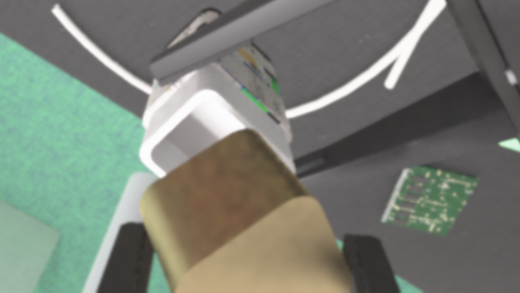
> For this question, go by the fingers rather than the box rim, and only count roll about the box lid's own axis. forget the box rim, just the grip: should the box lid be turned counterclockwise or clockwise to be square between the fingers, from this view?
clockwise
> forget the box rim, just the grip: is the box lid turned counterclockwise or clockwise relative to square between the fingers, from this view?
counterclockwise
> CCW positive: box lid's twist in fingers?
+27.6°
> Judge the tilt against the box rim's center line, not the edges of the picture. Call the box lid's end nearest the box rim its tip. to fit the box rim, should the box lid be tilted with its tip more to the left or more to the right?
right
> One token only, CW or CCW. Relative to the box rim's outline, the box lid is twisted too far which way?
CW
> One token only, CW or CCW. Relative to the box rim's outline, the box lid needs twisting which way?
CCW
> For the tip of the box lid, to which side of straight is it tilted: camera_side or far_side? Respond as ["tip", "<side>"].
["tip", "camera_side"]
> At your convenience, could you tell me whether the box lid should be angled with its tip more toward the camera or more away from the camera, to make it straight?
Away
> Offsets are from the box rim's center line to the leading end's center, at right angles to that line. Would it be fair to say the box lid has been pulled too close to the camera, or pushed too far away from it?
pushed
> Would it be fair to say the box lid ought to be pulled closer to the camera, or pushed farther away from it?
pulled
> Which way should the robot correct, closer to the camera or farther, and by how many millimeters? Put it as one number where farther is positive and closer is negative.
-3 mm
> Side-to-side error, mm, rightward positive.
2 mm
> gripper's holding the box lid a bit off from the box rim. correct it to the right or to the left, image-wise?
to the left
